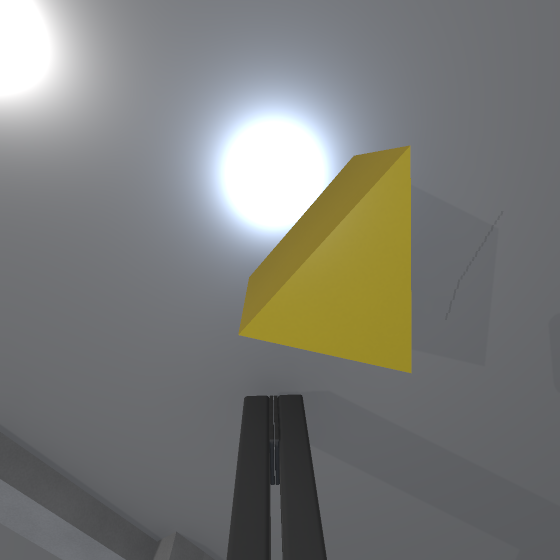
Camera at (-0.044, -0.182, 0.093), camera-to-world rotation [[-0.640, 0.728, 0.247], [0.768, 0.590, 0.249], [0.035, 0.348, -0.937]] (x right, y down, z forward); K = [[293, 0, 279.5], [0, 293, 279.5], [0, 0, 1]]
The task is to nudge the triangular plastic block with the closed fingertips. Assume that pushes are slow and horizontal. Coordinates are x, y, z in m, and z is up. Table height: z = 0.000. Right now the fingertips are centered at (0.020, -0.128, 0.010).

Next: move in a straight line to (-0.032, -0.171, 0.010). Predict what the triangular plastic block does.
It slides, and turns clockwise by about 55° (seen from above).

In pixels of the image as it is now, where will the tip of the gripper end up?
(272, 233)

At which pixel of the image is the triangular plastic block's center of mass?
(333, 268)
